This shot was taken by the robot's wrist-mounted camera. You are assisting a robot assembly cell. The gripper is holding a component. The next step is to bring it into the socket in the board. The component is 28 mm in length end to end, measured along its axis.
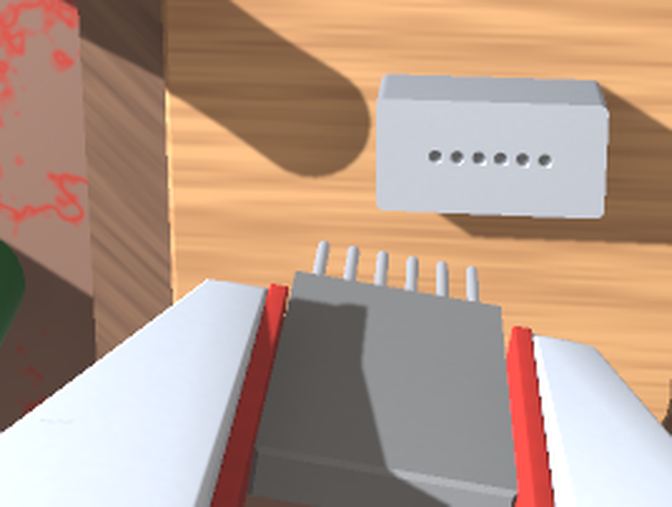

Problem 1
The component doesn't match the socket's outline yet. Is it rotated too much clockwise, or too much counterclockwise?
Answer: It's rotated too much clockwise.
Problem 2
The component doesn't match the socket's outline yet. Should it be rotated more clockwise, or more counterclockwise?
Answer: It should be rotated more counterclockwise.
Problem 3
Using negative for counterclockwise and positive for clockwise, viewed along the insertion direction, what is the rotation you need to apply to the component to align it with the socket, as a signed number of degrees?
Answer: -9°
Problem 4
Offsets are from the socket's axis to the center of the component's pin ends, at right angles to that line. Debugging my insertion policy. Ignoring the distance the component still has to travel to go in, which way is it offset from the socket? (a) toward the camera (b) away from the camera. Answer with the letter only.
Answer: a
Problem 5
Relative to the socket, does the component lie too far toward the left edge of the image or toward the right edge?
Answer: It lies too far toward the left edge.
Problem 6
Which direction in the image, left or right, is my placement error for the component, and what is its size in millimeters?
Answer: Left, 8.8 mm
